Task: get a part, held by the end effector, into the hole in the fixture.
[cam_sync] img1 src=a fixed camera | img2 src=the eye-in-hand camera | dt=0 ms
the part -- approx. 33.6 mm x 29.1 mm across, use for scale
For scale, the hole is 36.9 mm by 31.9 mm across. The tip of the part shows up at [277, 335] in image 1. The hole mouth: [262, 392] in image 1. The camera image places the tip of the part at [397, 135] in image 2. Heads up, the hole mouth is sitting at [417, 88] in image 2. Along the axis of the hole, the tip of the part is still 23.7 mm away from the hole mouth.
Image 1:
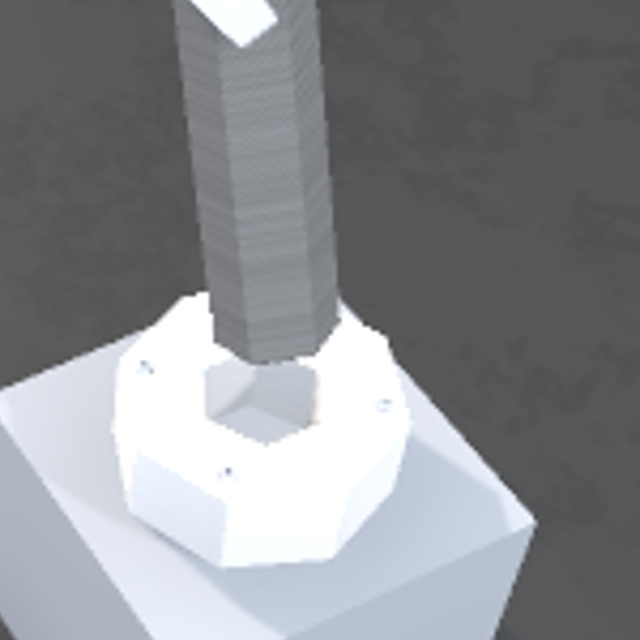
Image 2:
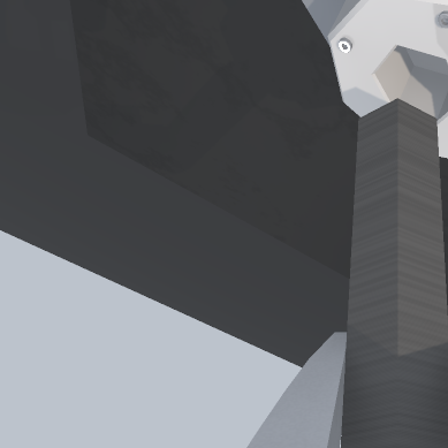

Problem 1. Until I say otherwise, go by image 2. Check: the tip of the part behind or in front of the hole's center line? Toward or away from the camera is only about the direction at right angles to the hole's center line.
Behind

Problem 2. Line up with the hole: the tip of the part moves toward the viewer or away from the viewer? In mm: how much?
Toward, 1.1 mm

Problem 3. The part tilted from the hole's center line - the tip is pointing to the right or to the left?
Left

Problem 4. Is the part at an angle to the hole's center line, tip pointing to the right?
No

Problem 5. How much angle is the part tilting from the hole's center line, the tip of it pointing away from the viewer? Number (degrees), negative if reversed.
14.6

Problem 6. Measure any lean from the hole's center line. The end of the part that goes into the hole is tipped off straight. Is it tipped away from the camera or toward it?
away
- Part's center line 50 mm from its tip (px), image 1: [260, 165]
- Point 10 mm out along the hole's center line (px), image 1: [267, 368]
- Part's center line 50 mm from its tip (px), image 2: [397, 236]
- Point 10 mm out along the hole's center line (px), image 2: [409, 107]
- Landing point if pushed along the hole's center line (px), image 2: [416, 90]
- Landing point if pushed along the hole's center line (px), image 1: [267, 393]
